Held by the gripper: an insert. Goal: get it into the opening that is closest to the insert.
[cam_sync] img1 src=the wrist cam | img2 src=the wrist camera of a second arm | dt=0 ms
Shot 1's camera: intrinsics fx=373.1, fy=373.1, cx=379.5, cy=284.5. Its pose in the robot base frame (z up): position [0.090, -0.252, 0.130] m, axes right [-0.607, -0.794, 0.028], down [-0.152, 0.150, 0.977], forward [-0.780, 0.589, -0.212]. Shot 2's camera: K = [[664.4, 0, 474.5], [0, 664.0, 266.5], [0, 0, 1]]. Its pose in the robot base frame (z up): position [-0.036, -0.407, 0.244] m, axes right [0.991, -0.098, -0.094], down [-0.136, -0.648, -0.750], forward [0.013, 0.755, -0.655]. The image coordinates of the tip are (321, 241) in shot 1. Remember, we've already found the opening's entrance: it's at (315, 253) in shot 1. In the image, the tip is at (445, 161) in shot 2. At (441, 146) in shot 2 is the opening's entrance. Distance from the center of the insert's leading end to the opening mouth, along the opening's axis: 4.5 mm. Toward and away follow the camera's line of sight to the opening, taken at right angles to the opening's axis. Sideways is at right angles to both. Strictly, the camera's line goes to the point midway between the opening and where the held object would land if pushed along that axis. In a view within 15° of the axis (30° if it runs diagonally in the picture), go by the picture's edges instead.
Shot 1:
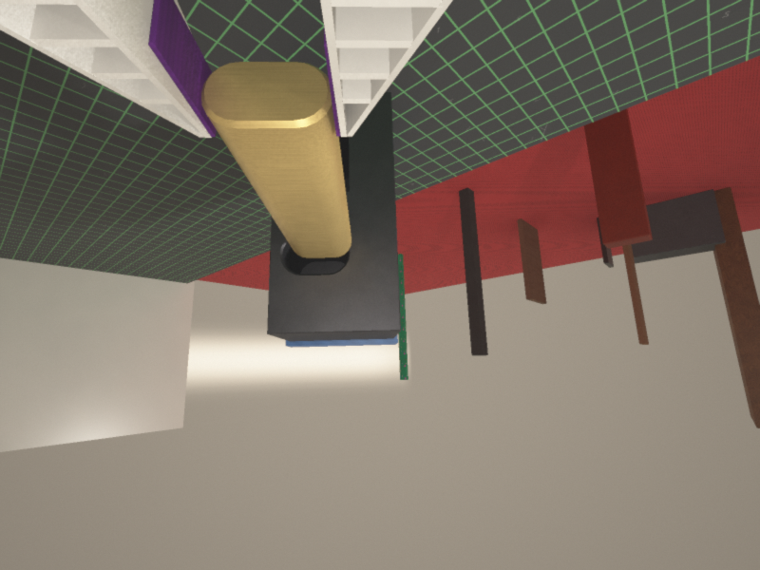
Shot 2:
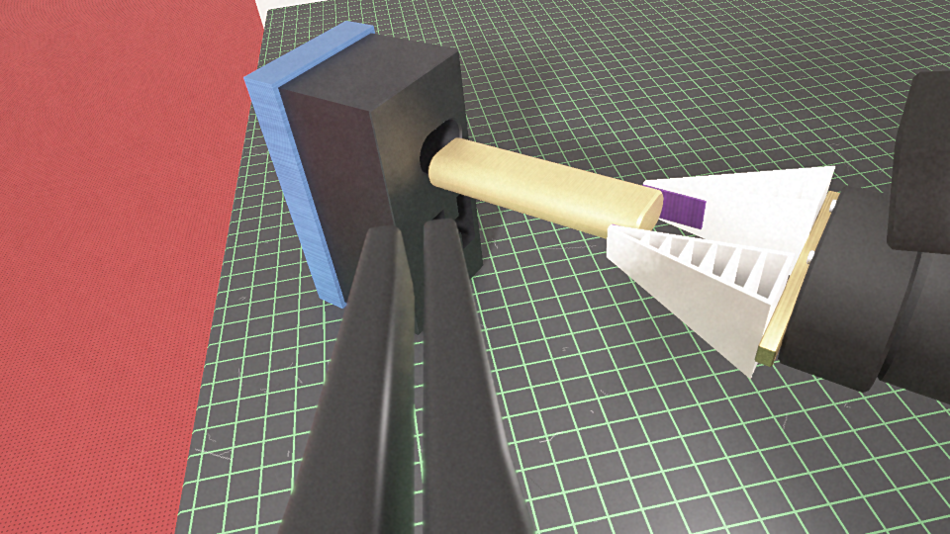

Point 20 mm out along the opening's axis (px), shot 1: (309, 241)
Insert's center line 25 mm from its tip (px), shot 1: (315, 223)
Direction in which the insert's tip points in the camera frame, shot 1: [-0.03, 0.21, 0.98]
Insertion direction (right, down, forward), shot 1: [-0.03, 0.21, 0.98]
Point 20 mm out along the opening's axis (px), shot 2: (474, 155)
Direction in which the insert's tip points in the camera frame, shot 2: [-0.83, -0.31, 0.47]
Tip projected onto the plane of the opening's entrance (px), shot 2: (438, 159)
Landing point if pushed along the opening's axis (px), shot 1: (322, 244)
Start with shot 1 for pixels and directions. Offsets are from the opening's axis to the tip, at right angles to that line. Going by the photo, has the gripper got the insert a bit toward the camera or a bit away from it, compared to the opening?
A bit away from the camera, 3.2 mm.
